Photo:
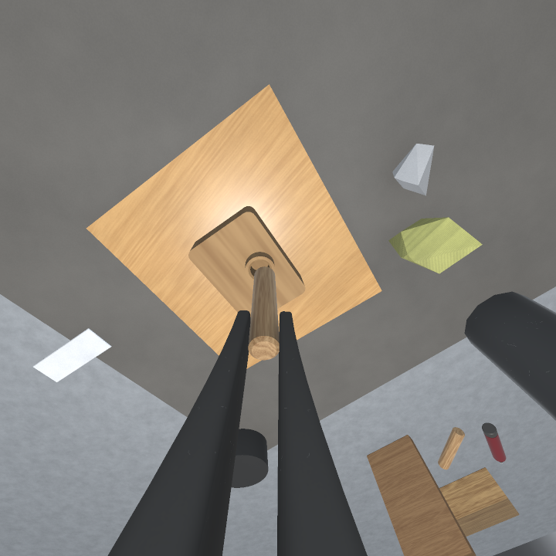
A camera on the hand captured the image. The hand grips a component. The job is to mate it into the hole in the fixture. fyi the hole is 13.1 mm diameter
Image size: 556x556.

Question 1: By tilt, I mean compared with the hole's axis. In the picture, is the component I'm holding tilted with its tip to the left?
No
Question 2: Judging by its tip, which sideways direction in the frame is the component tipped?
Right
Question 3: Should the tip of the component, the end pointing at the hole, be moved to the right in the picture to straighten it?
No
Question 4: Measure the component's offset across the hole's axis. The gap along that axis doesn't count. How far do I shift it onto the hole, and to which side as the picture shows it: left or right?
2.5 mm to the left
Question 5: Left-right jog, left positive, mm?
2.5 mm
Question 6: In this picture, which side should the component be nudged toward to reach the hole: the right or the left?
It should be nudged toward the left.
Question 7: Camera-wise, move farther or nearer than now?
Farther
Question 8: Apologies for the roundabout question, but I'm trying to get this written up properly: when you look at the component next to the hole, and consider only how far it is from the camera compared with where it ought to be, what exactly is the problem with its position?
It's too close to the camera
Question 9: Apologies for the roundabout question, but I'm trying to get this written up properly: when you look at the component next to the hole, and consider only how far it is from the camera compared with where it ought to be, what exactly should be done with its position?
Move it farther from the camera
